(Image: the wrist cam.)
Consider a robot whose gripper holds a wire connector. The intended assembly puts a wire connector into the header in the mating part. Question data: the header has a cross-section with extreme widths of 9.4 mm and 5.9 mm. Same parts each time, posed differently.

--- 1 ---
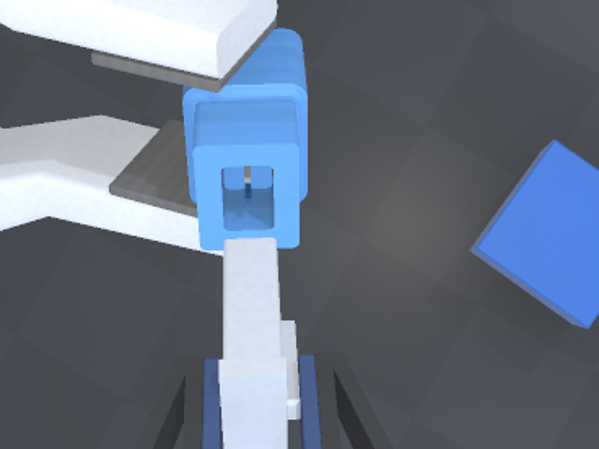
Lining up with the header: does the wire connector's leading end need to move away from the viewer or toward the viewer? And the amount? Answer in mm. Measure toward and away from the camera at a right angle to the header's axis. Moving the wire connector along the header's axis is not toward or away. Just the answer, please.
0 mm
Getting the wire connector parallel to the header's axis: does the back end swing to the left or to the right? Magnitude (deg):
0°
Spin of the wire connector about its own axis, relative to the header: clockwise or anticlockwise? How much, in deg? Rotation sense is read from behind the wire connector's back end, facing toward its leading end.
0°
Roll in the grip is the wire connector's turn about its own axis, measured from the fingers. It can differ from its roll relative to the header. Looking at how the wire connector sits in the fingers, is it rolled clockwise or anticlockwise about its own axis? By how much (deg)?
0°
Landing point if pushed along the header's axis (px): [249, 198]

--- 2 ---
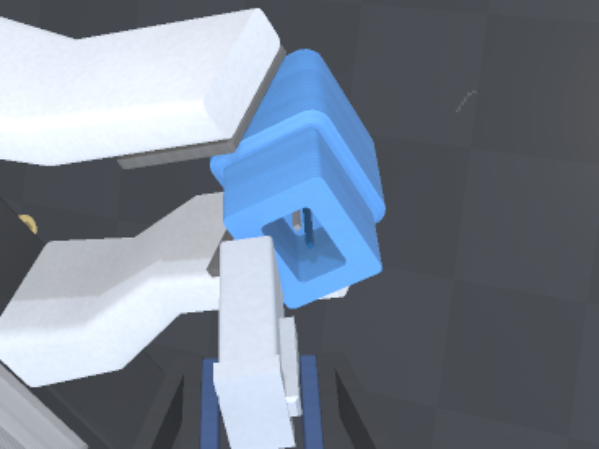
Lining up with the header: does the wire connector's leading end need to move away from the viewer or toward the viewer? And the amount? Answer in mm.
Toward, 1 mm
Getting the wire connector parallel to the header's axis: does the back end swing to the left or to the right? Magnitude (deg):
0°
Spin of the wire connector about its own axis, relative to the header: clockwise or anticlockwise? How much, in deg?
Clockwise, 21°
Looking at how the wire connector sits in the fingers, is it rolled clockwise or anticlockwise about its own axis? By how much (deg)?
Anticlockwise, 7°
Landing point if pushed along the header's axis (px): [251, 257]

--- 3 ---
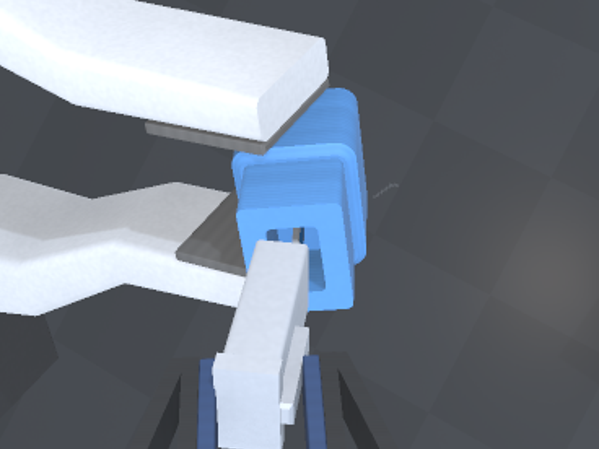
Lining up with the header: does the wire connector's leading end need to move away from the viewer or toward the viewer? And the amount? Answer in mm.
Away, 4 mm
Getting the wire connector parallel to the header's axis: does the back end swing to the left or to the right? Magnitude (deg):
Right, 6°
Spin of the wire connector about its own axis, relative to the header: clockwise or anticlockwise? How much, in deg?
Clockwise, 7°
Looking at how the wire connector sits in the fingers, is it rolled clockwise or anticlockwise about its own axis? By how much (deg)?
Anticlockwise, 1°
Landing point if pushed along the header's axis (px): [287, 231]

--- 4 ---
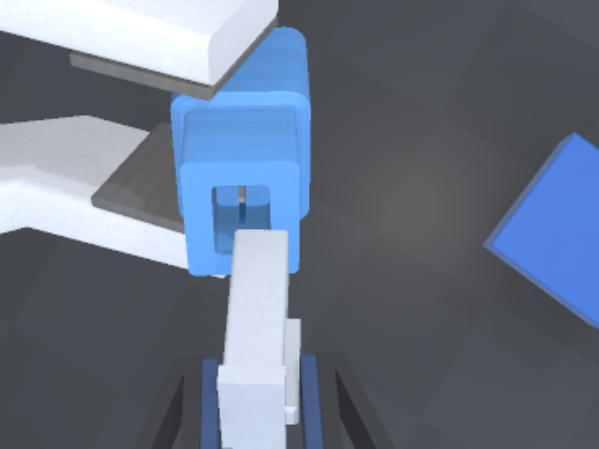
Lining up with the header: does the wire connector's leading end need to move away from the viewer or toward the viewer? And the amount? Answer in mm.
Toward, 5 mm
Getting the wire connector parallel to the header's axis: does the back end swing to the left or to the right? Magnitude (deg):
Right, 3°
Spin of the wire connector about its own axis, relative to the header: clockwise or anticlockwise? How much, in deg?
0°
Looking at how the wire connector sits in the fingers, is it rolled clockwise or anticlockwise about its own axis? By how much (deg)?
0°
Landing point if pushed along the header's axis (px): [262, 253]

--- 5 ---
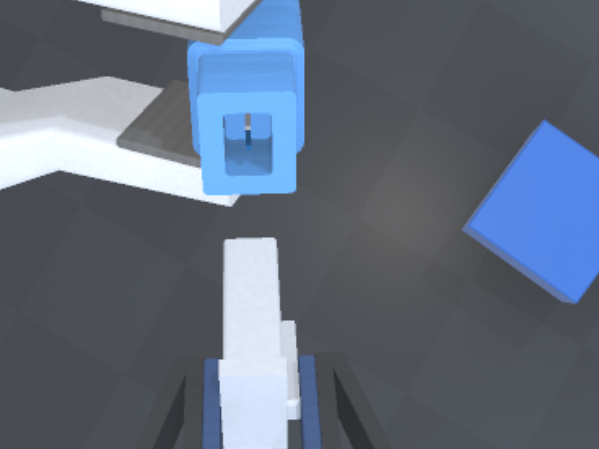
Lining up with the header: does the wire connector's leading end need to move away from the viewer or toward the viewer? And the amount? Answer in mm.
0 mm
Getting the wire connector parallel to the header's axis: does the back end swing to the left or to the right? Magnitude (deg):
0°
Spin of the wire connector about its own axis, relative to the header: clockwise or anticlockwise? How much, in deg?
0°
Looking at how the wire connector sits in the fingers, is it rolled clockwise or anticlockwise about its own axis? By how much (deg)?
0°
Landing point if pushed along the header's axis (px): [248, 145]

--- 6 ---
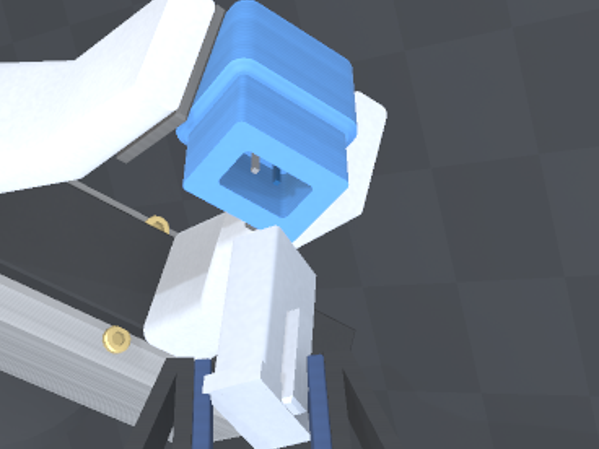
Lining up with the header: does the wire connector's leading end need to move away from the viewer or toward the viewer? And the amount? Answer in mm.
Toward, 1 mm
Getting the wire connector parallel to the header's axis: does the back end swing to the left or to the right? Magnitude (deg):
Right, 4°
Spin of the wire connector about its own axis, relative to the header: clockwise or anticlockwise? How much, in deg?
Clockwise, 26°
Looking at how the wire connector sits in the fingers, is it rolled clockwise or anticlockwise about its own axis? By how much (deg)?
Anticlockwise, 28°
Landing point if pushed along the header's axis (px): [276, 190]

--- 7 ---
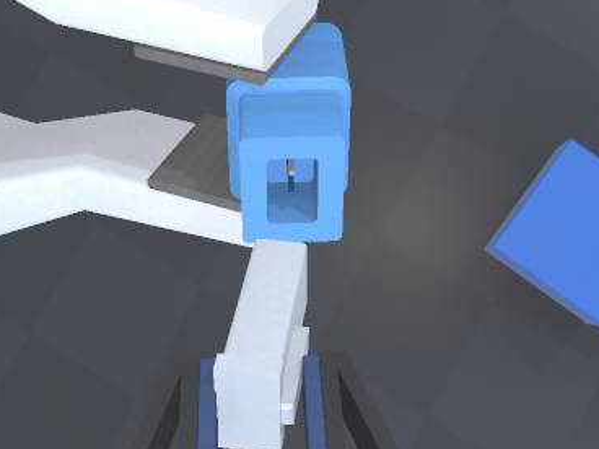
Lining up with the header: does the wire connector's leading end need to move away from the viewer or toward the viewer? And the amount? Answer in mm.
Toward, 1 mm
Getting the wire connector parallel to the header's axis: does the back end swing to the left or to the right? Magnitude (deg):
Right, 11°
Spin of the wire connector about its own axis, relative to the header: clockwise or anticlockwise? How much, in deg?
0°
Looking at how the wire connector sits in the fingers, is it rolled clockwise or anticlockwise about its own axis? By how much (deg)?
0°
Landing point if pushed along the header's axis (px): [277, 198]

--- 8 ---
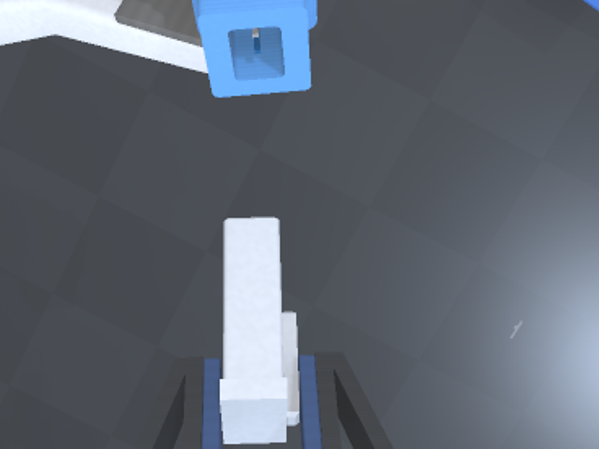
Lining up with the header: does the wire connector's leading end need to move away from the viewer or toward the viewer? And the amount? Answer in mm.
Toward, 1 mm
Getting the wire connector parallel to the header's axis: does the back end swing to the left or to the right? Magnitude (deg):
Right, 2°
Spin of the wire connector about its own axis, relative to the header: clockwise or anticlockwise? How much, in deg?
Clockwise, 4°
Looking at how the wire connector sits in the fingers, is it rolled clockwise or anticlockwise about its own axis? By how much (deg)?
0°
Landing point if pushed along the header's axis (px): [241, 59]
